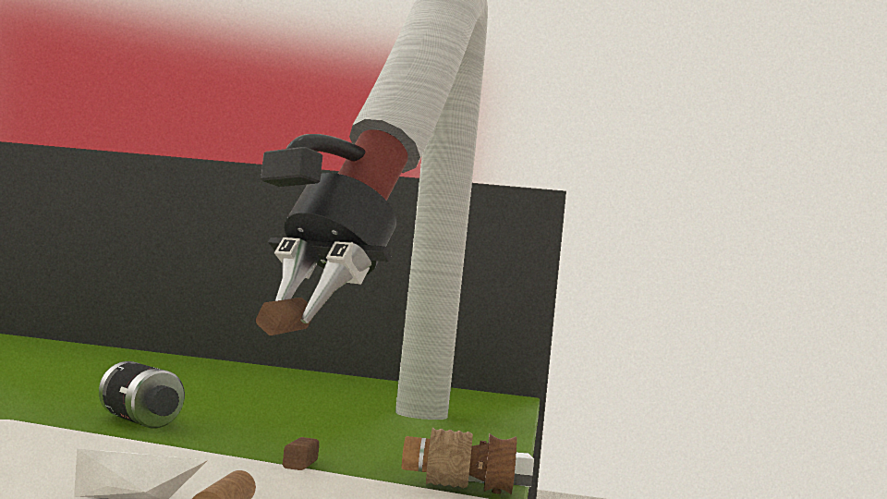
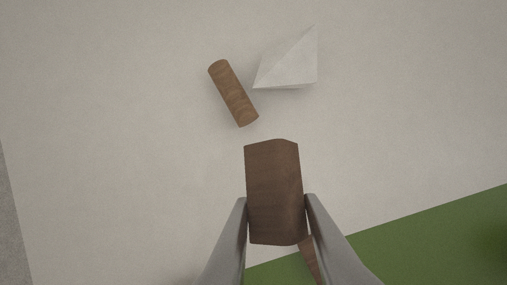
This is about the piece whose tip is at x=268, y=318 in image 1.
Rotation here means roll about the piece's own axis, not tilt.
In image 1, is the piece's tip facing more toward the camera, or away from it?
toward
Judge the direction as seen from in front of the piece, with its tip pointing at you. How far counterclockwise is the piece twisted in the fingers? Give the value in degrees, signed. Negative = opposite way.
-30
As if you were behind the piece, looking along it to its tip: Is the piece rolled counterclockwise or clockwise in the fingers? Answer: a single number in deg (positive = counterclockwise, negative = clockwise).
30
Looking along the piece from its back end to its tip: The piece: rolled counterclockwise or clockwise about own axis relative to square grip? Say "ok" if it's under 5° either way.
counterclockwise
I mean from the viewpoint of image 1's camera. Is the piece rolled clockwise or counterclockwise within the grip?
clockwise
